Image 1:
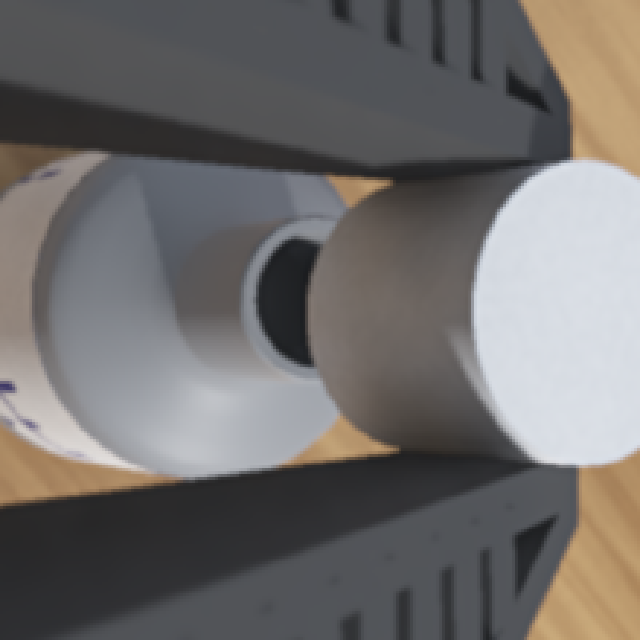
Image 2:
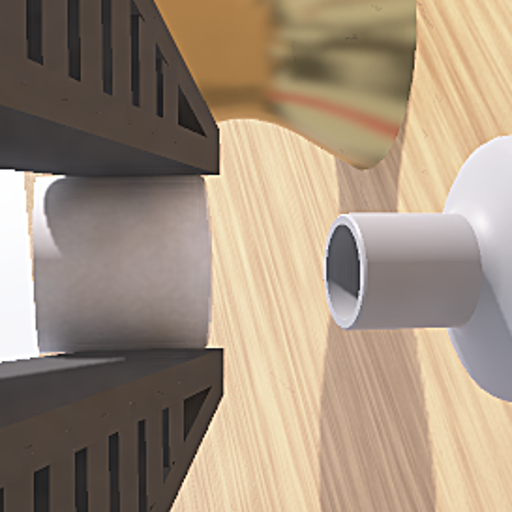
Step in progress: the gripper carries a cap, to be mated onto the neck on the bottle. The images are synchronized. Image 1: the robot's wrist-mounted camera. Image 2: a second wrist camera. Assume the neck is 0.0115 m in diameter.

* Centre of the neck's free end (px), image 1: [319, 299]
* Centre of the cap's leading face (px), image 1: [418, 316]
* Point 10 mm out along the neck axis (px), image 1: [388, 296]
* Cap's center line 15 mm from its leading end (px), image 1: [584, 312]
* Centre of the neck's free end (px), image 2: [342, 272]
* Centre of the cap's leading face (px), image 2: [204, 261]
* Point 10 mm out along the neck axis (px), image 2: [243, 274]
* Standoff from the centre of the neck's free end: 14 mm
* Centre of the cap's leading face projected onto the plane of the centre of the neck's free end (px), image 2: [342, 259]
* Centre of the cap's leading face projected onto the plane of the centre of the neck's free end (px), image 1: [319, 317]
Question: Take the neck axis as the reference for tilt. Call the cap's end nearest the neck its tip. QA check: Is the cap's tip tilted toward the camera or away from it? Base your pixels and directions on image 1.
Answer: The tip is tilted 8° toward the camera.
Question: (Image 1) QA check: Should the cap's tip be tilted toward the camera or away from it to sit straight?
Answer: The tip should be tilted 8° away from the camera.
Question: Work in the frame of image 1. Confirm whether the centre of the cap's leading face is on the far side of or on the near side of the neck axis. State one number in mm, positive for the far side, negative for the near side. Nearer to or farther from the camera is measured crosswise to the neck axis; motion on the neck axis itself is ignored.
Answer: 0
